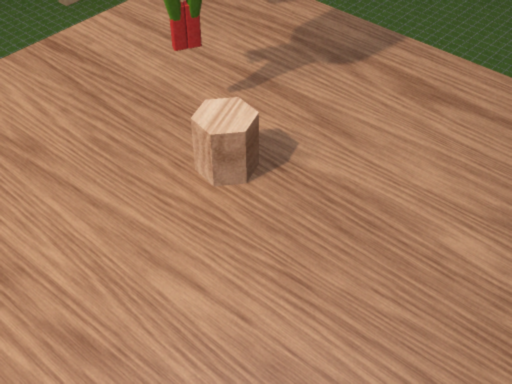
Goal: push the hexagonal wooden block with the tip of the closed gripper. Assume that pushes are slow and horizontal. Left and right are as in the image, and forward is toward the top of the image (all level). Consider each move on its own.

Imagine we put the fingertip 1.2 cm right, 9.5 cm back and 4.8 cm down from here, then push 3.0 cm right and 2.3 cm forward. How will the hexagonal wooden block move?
It slides, and turns counterclockwise by about 40° (seen from above).

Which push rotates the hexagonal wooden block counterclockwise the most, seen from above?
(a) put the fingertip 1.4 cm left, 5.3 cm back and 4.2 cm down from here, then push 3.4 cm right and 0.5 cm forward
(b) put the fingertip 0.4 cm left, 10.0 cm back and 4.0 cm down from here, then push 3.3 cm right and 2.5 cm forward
(b)

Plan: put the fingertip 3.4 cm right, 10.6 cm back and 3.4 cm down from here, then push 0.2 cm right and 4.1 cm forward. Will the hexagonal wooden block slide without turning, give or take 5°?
No.

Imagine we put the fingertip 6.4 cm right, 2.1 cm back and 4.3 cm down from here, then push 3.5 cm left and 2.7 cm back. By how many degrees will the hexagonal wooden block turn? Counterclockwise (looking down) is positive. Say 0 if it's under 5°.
31

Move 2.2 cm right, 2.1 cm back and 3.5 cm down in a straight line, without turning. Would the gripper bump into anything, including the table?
No

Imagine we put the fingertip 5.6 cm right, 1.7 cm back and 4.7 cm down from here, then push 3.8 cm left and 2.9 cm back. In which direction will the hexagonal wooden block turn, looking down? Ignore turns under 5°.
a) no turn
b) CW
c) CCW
c

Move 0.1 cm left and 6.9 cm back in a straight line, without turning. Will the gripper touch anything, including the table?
No.
